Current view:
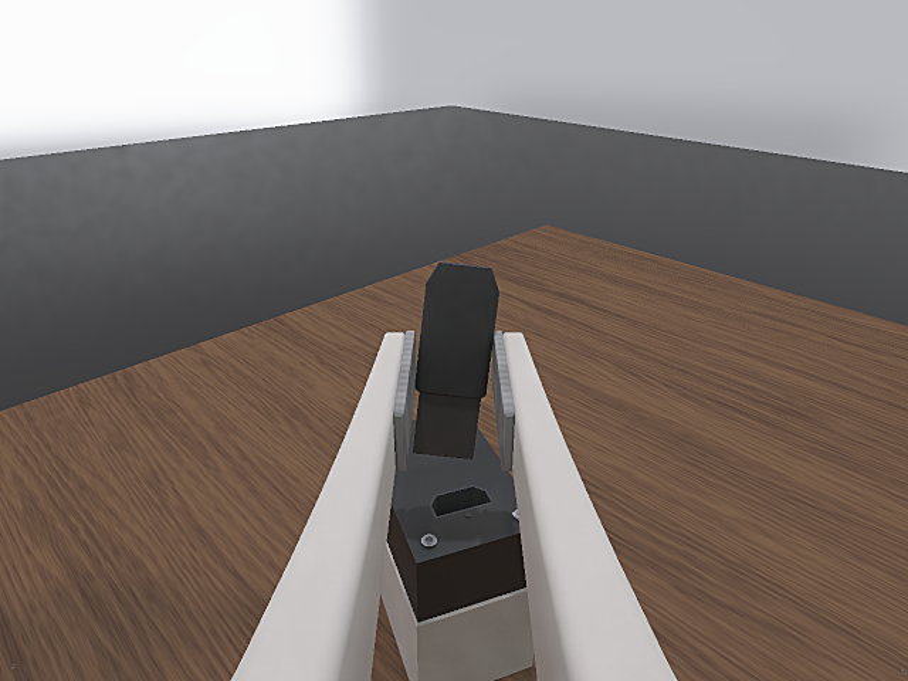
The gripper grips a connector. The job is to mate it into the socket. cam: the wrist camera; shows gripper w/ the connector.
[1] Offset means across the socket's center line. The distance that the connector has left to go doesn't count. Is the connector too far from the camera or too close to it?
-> Too close to the camera, by 3 mm.
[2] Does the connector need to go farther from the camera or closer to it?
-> Farther from the camera, by 3 mm.
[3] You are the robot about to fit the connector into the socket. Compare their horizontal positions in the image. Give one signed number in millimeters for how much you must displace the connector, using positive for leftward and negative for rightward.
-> -5 mm
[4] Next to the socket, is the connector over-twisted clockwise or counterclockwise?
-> clockwise
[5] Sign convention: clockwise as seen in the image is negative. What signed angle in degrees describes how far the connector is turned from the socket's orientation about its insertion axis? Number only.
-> -21.2
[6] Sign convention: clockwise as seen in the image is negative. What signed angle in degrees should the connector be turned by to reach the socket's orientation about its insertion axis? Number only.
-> 21.2
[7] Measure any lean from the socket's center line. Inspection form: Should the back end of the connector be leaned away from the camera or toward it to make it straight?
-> The back end should be leaned 18.3° toward the camera.
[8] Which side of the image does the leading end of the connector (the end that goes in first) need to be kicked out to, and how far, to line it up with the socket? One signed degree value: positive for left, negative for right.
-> -5.9°
